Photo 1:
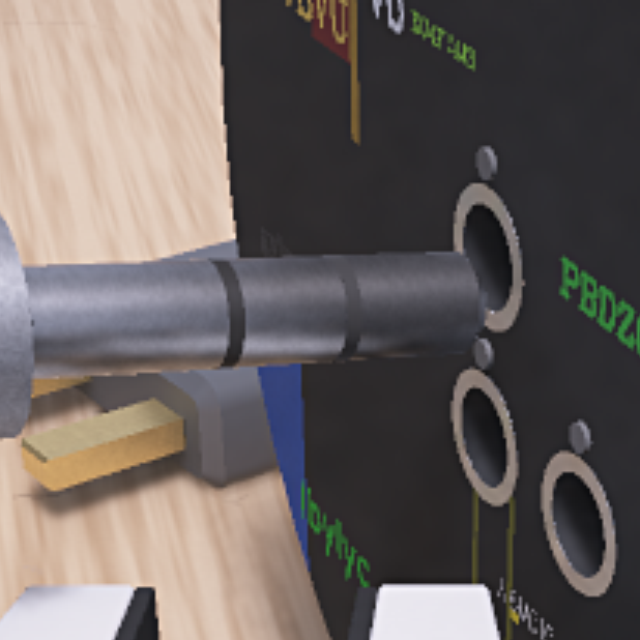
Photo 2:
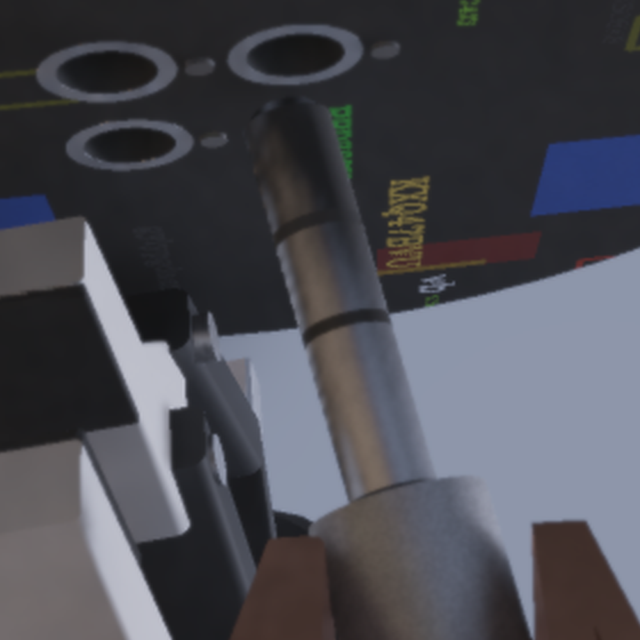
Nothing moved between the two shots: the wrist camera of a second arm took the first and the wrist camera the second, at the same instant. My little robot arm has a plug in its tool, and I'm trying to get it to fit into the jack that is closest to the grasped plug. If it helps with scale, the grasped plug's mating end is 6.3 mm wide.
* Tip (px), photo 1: (470, 302)
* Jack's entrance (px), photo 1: (487, 257)
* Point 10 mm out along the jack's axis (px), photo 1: (346, 284)
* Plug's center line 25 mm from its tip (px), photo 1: (86, 320)
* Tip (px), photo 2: (283, 111)
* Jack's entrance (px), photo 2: (295, 55)
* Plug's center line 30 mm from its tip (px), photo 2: (397, 506)
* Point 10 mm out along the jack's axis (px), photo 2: (314, 189)
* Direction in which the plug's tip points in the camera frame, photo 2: [-0.29, -0.95, 0.13]
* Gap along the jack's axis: 2.8 mm
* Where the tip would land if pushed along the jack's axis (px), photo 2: (278, 74)
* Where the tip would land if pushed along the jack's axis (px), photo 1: (509, 294)
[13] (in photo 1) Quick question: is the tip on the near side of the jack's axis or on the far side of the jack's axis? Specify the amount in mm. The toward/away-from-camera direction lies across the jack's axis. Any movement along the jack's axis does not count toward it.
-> Near side, 2.1 mm
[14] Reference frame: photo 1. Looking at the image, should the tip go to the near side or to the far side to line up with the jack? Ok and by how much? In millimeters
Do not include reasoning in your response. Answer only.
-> Far side, 2.1 mm
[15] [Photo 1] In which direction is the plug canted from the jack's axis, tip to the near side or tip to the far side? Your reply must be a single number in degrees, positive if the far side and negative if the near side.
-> 3
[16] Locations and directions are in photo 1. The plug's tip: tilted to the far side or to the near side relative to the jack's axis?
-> Far side
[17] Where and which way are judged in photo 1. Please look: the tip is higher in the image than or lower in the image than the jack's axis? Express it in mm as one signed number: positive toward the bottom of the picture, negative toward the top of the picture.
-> 2.5
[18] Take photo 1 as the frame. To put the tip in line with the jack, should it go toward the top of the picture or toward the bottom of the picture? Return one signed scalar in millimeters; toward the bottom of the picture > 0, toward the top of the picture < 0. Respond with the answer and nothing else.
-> -2.5
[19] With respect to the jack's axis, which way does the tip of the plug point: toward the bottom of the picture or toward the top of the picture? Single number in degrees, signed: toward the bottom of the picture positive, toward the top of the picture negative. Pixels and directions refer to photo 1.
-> 7
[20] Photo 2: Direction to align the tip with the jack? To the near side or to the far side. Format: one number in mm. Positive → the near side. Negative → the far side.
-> 2.9
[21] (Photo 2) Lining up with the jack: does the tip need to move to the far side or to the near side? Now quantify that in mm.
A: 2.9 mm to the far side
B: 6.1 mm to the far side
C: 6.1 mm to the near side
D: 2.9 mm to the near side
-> D
